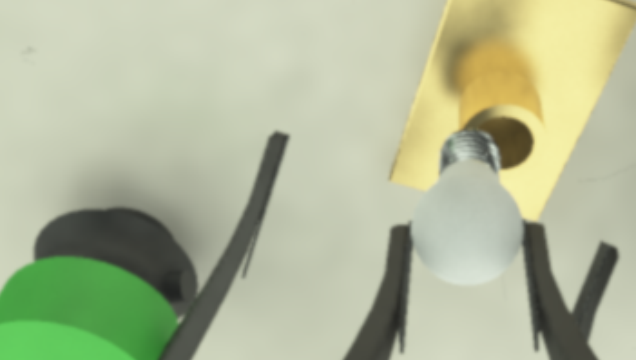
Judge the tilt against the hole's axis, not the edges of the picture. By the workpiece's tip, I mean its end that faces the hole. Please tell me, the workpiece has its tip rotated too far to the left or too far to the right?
Too far to the right.
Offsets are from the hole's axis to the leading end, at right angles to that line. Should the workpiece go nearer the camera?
Yes
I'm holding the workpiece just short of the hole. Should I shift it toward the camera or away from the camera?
I should shift it toward the camera.
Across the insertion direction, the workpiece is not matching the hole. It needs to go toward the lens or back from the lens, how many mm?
Toward the lens, 1.0 mm.
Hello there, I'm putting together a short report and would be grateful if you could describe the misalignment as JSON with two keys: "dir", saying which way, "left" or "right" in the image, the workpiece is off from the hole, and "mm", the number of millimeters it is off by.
{"dir": "left", "mm": 7.8}
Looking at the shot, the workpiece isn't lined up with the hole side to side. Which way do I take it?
Right
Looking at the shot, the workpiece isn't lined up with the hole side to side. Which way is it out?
Left
